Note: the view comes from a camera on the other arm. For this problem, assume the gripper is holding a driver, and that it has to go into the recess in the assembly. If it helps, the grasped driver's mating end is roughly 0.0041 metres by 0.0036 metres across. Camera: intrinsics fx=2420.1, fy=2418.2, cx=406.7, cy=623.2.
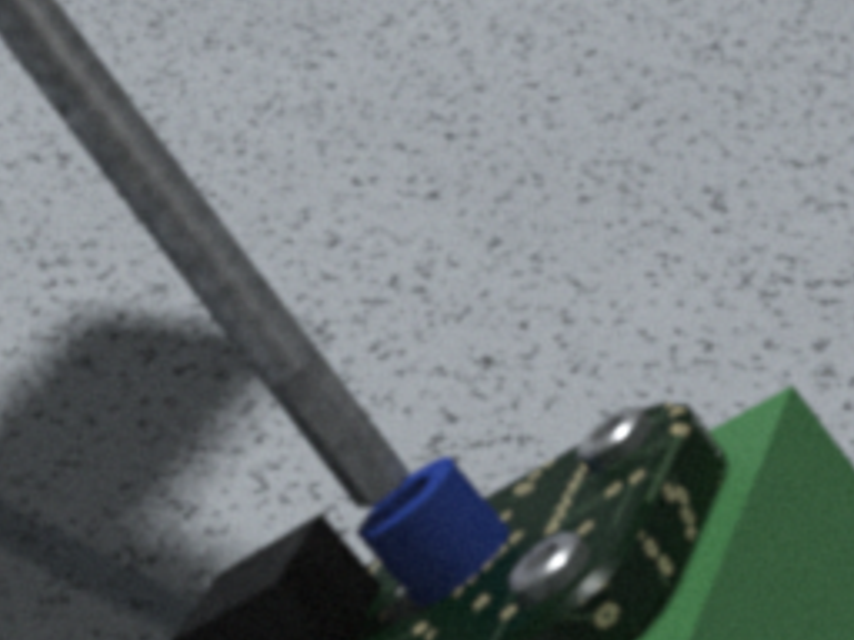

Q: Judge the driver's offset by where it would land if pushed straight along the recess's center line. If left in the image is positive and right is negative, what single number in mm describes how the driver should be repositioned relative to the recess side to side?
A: -0.7 mm

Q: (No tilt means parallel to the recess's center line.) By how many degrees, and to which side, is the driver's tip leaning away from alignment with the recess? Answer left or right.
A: 3 degrees, left

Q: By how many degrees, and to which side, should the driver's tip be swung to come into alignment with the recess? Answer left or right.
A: 3 degrees, right
